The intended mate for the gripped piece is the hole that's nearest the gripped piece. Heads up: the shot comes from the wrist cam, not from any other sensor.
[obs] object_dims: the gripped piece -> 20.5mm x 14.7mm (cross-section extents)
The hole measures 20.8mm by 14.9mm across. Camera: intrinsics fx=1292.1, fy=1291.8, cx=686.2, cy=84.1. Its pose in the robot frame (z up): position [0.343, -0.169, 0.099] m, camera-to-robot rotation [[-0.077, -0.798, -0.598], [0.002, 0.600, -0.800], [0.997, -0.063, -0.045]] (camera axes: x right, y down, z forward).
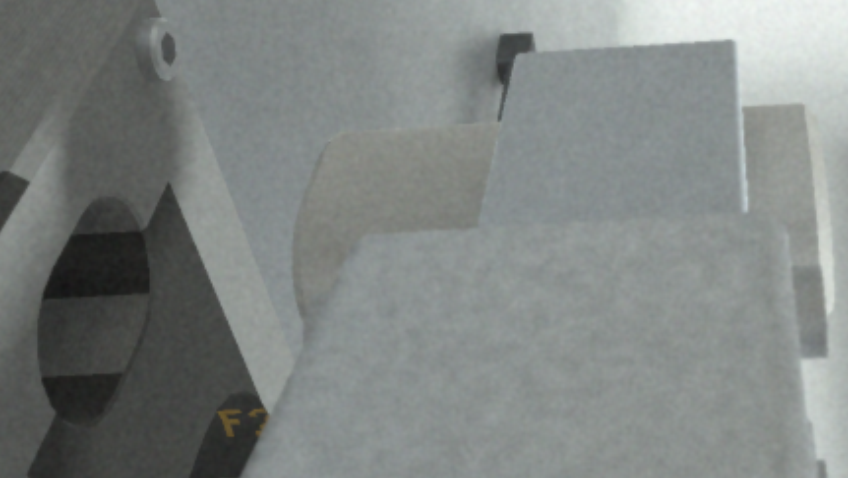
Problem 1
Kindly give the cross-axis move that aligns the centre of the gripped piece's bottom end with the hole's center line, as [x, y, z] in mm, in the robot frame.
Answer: [-2.2, 4.5, 0.0]
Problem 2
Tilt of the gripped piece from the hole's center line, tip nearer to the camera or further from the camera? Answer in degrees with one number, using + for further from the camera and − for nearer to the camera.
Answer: 0
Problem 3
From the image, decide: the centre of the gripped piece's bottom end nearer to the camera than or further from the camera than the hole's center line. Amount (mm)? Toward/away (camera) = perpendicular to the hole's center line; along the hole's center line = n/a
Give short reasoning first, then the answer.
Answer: Tip at x=325, y=238, hole at x=101, y=306
Gap along the axis ≈ 19.0 mm
Pushed straight in, it lands at x=110, y=251
Its miss has a component of 10.0 px further from the camera
Scale that way ≈ 5.79 px/mm
Offset = 10.0 / 5.79 = 1.7 mm
Answer: 1.7 mm further
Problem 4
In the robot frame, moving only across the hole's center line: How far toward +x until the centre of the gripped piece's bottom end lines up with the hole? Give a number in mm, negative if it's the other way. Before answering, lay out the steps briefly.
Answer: Move toward the bottom of the picture ≈ 4.6 mm, along [-0.72, 0.69, 0.00]
Move further from the camera ≈ -1.7 mm, along [-0.69, -0.72, 0.00]
x: 4.6 × -0.72 + -1.7 × -0.69 = -2.1 mm
Answer: -2.1
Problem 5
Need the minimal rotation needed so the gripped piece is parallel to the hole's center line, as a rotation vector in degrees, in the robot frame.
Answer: [0, 0, 0]
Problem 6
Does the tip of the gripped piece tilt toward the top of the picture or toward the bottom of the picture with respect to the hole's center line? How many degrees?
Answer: 0 degrees
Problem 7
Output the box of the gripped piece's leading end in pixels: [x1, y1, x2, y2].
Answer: [292, 146, 354, 336]
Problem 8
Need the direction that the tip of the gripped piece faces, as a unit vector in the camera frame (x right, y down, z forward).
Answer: [-1.00, 0.06, 0.04]
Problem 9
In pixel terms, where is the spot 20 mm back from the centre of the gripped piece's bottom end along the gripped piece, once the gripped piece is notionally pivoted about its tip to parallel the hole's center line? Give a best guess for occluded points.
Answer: x=555, y=225
